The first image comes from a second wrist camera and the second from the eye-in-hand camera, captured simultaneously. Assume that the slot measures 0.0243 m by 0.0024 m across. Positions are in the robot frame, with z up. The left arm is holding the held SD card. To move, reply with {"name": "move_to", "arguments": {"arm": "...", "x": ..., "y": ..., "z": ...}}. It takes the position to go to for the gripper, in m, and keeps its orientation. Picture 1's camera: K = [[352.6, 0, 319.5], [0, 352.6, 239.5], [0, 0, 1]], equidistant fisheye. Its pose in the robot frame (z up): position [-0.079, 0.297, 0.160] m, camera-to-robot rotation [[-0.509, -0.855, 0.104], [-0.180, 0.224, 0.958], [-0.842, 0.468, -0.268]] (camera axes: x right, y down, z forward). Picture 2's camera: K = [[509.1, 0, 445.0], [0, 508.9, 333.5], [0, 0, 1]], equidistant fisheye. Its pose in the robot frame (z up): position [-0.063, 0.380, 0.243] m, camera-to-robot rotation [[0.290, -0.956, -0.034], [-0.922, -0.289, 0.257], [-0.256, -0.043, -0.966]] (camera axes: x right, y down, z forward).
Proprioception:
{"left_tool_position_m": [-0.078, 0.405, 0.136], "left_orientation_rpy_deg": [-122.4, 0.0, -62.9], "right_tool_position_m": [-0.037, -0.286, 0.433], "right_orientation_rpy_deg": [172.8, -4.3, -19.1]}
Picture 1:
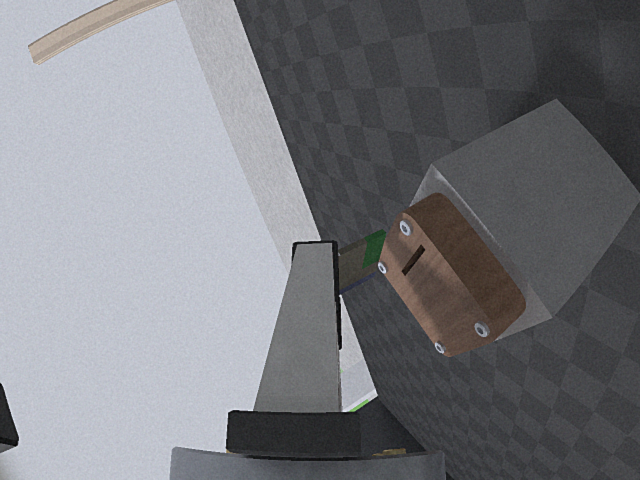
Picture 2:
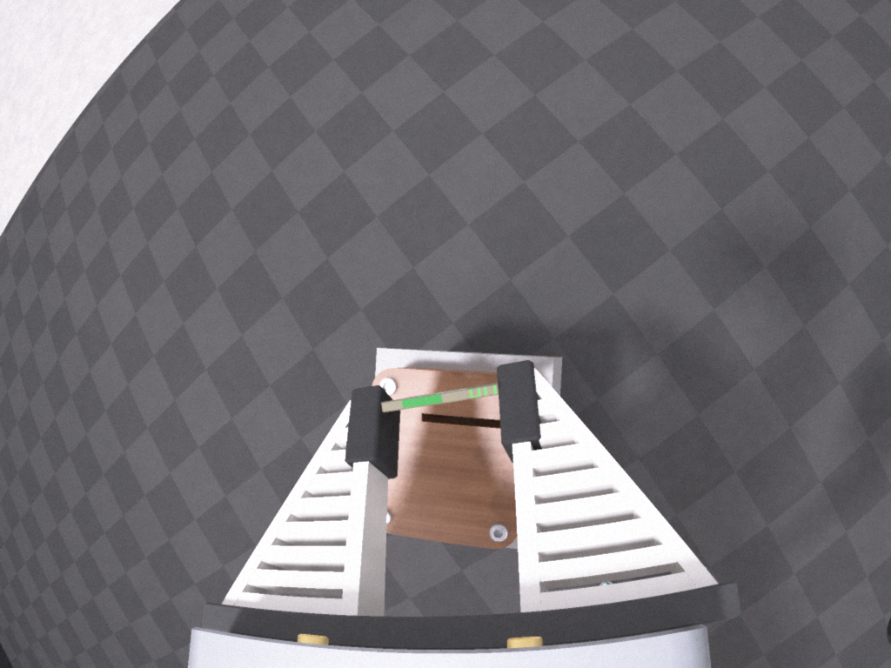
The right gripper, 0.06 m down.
{"name": "move_to", "arguments": {"arm": "right", "x": -0.037, "y": -0.286, "z": 0.373}}

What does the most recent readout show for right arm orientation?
[172.8, -4.3, -19.1]

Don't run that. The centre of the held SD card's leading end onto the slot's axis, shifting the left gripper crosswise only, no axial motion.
{"name": "move_to", "arguments": {"arm": "left", "x": -0.086, "y": 0.403, "z": 0.136}}
